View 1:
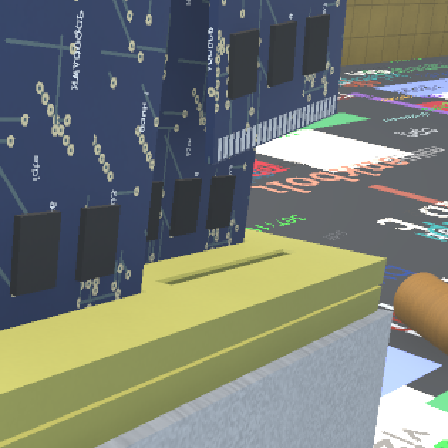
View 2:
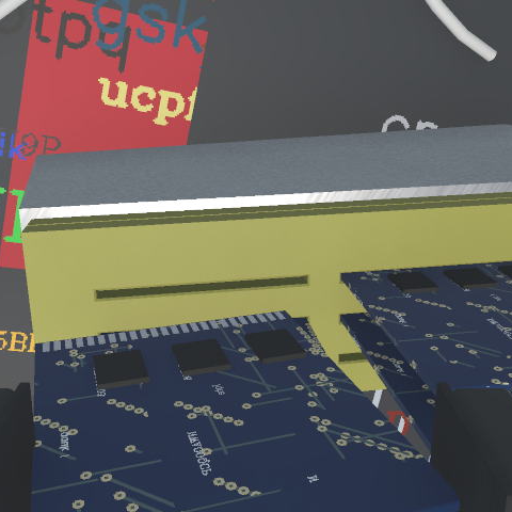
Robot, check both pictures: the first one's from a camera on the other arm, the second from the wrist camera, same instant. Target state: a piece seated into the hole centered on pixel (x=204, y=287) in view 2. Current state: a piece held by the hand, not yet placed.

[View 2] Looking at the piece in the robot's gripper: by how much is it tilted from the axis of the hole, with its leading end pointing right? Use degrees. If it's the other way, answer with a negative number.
-10.3
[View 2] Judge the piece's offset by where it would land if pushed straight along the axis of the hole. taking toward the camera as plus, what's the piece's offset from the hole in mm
+1.6 mm
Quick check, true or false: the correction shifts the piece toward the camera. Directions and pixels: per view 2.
False
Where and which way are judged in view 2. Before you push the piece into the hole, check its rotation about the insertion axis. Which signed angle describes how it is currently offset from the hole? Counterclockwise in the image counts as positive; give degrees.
-1.6°
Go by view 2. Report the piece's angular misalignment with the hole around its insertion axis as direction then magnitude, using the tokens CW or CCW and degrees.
CW 1.6
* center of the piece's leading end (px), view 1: (277, 136)
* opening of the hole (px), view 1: (234, 264)
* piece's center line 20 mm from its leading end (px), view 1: (284, 19)
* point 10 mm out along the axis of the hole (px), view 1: (241, 209)
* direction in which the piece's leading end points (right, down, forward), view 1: [-0.05, 0.88, 0.47]
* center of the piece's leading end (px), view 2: (167, 329)
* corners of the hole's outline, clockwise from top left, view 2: (95, 291), (307, 276), (307, 284), (96, 299)
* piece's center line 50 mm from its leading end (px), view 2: (247, 506)
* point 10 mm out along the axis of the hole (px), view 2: (207, 304)
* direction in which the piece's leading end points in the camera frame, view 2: [-0.30, -0.23, 0.93]
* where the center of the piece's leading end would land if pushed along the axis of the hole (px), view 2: (166, 285)
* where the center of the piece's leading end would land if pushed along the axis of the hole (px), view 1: (260, 260)
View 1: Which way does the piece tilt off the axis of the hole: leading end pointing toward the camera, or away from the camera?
away
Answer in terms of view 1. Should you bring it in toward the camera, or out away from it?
In toward the camera
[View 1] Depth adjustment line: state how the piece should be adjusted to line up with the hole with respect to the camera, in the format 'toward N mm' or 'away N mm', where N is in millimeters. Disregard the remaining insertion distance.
toward 7.6 mm
